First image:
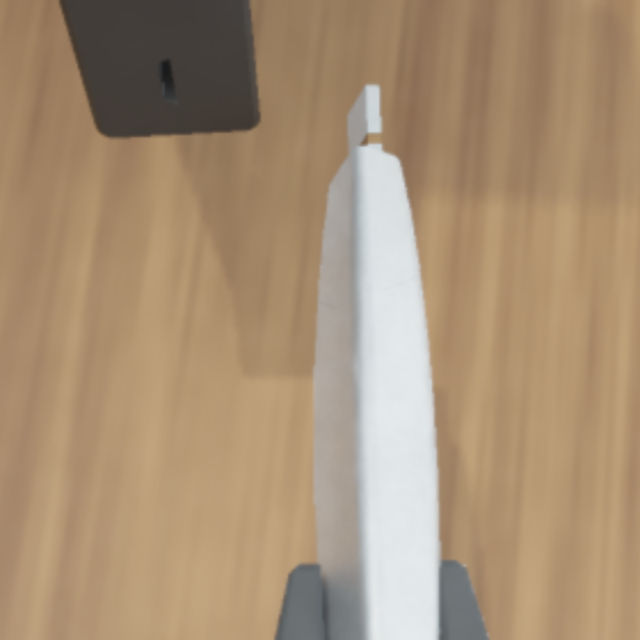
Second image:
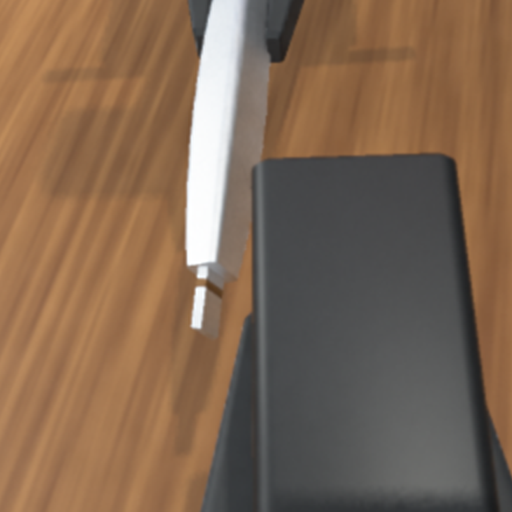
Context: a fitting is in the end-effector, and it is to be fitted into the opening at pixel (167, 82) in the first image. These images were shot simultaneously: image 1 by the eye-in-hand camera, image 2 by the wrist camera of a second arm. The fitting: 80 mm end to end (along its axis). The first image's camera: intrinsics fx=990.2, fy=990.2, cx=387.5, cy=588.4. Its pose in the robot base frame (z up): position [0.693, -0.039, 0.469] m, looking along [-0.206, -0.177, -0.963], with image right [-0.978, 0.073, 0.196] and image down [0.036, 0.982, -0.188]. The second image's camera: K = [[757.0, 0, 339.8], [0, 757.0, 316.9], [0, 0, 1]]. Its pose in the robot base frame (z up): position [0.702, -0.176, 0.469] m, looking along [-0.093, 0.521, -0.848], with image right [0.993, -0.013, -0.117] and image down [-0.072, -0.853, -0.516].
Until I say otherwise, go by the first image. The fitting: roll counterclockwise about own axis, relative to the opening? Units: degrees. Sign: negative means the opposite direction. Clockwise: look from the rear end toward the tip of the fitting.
-25
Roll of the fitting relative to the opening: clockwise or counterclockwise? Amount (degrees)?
Clockwise, 25°
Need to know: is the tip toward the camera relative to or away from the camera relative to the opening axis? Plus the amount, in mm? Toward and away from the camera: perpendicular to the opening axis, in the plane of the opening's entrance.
Away, 2 mm
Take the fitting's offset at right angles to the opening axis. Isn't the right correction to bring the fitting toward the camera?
Yes
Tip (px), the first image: (361, 101)
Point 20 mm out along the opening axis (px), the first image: (176, 225)
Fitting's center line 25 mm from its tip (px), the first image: (367, 282)
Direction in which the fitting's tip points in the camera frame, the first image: [-0.03, -0.94, 0.33]
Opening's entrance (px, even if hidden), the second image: (345, 340)
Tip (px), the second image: (205, 333)
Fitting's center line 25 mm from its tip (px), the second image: (221, 197)
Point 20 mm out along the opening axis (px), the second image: (338, 227)
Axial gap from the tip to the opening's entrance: 3 mm
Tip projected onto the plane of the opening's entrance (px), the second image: (205, 349)
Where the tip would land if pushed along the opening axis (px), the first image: (359, 84)
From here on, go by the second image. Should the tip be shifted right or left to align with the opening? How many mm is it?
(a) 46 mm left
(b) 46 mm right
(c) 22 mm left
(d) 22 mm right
d
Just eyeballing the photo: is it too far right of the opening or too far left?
It's too far left.
